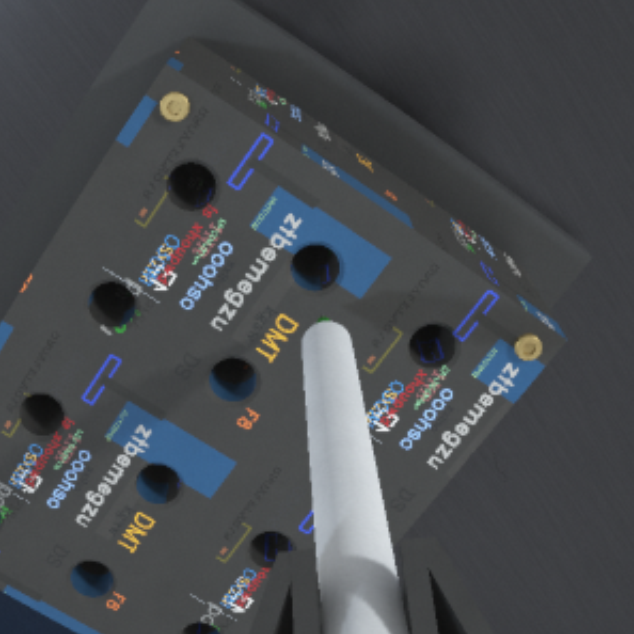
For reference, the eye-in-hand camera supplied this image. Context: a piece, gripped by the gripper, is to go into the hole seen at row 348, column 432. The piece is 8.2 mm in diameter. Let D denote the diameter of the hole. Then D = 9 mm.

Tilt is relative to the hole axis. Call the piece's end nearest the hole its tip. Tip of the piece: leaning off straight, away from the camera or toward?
Away
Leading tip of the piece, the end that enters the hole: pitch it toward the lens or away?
Toward the lens
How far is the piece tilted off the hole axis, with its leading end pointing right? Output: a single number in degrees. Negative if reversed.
-1.3
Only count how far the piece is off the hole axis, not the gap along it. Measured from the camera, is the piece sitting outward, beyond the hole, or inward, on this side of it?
Inward
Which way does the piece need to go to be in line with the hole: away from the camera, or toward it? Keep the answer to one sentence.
It needs to go away from the camera.
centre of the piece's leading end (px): (322, 317)
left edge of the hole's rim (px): (409, 352)
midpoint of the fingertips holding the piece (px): (361, 591)
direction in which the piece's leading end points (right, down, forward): [-0.06, -0.45, 0.89]
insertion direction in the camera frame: [-0.04, -0.49, 0.87]
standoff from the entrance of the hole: 8.5 mm
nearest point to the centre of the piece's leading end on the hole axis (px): (438, 365)
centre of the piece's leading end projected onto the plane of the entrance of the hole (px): (321, 301)
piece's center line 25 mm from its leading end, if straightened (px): (327, 370)
